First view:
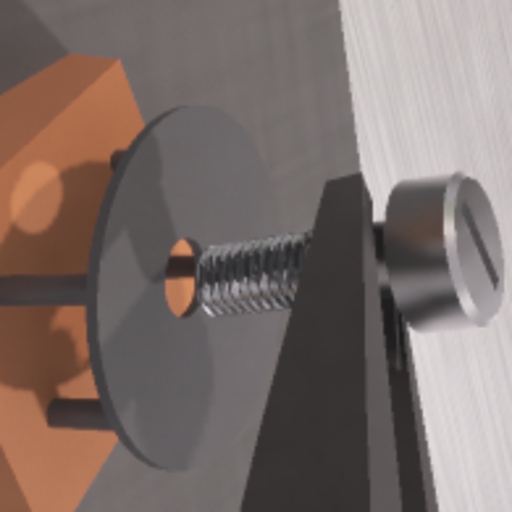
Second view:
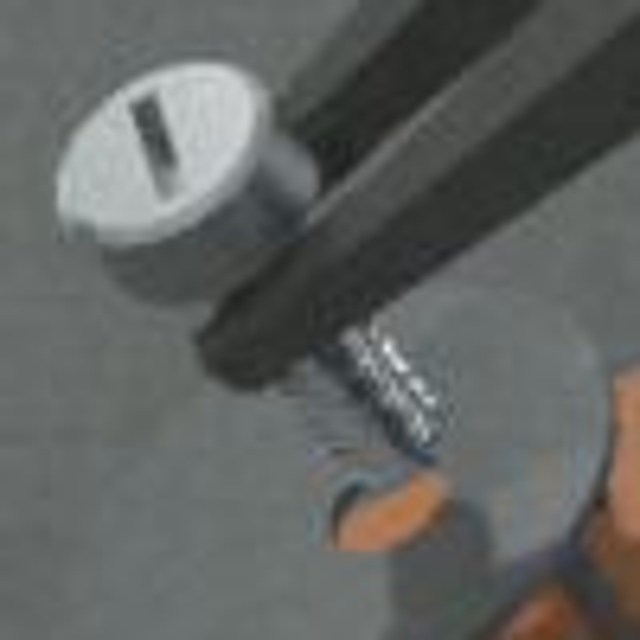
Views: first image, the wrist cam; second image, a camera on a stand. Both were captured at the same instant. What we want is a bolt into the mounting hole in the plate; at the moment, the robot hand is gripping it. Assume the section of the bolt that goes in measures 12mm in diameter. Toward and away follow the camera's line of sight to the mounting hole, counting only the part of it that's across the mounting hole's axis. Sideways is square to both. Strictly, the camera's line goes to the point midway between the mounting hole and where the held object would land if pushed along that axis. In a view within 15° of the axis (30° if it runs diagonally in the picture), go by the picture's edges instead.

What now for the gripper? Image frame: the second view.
Tilt the bolt's rear end 6° further from the camera, pivoting on its tip. Move the bolt 3.7 mm to the left and 3.7 mm further from the camera. Then push it straight in.
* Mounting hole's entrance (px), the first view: (186,277)
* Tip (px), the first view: (213,281)
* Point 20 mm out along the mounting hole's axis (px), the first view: (283,275)
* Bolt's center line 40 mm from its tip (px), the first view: (422,253)
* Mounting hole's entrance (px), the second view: (387,501)
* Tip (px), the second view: (389,442)
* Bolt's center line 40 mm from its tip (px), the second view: (206,207)
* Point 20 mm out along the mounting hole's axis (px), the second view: (297,376)
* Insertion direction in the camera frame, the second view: [0.31, 0.69, 0.66]
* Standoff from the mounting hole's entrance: 9.1 mm
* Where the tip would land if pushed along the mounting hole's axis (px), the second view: (429,498)
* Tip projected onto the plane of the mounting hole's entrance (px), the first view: (169,282)
